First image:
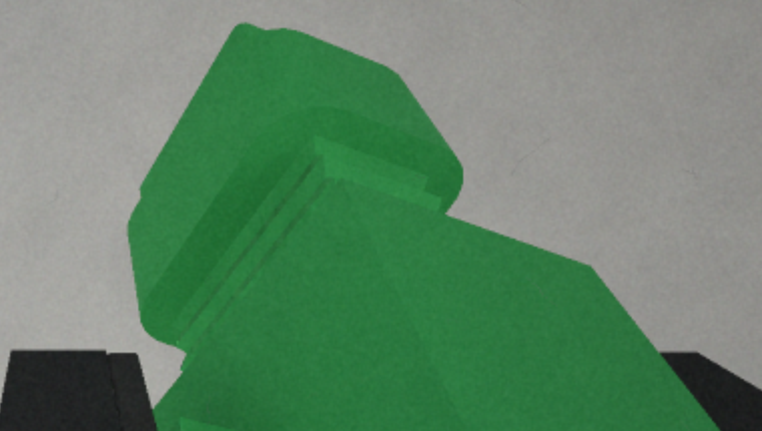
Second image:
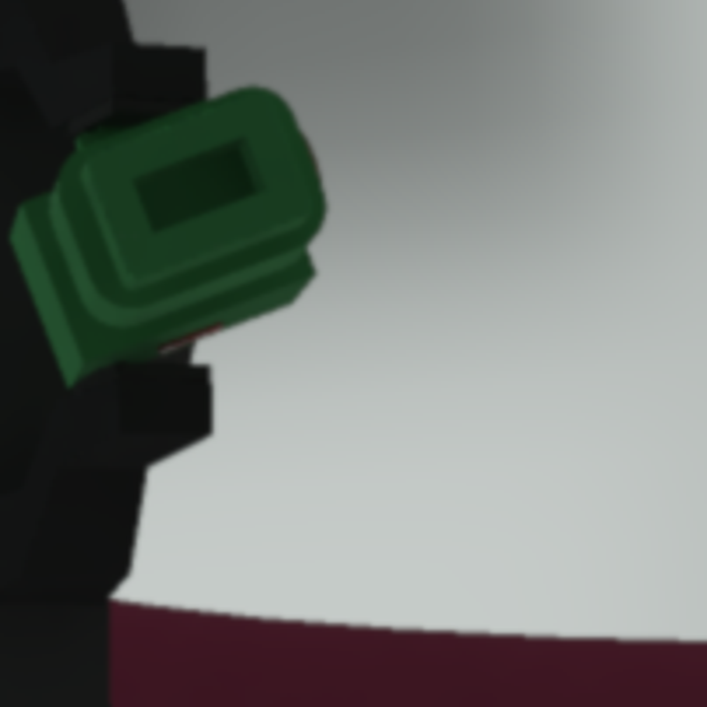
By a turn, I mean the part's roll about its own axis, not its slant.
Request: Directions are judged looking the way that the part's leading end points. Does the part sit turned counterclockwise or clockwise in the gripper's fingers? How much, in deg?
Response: 20.3° clockwise

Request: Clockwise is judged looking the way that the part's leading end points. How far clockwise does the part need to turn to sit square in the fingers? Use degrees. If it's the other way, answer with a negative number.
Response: -20.3
